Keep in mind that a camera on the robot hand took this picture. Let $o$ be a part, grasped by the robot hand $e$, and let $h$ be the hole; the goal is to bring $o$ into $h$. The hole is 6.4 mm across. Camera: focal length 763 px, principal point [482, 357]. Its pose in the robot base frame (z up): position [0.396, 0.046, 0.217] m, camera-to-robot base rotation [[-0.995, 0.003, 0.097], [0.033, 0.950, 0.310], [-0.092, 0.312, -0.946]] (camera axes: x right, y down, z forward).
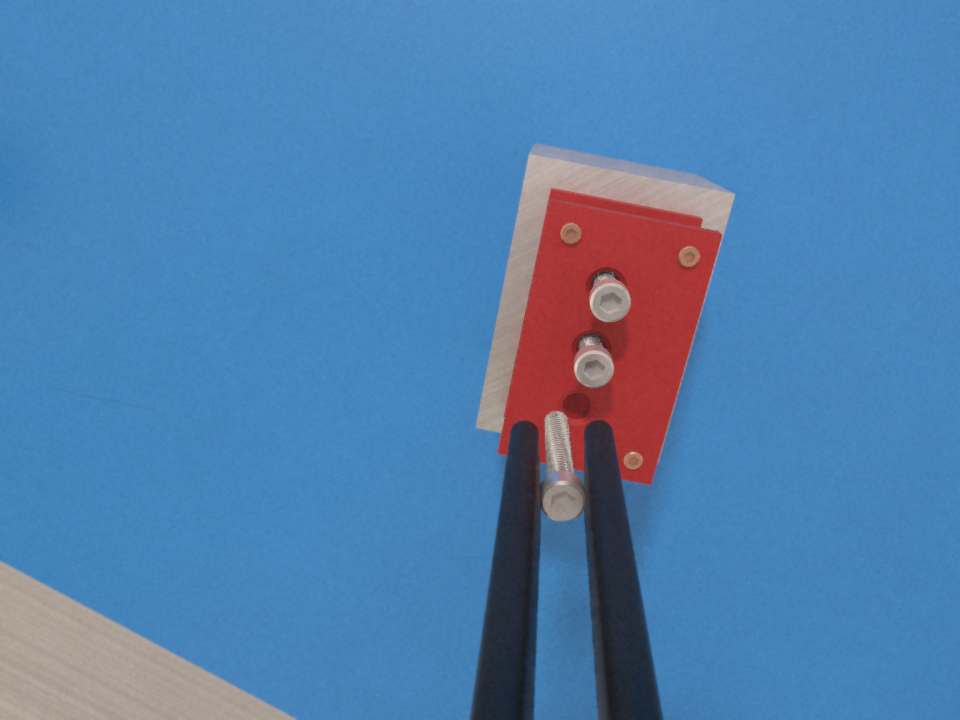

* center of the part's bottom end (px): [556, 421]
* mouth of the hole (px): [577, 407]
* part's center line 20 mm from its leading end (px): [559, 463]
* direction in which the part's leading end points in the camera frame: [0.06, -0.31, 0.95]
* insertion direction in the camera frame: [0.09, -0.31, 0.95]
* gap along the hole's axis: 7.1 mm
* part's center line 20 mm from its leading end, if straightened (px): [555, 463]
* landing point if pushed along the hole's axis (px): [556, 408]

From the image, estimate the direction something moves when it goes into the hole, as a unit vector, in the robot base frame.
[0.00, 0.00, -1.00]

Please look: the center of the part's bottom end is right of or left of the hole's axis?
left

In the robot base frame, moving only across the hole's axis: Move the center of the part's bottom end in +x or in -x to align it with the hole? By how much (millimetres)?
4.6 mm -x

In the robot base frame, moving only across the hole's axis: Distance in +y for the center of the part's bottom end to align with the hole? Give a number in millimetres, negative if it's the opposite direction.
-0.2

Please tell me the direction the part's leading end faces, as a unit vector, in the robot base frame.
[0.03, 0.00, -1.00]

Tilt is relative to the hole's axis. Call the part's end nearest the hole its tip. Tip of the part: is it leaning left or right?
Left.

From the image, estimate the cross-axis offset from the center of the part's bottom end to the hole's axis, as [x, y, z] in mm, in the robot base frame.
[-4.6, -0.2, 0.0]
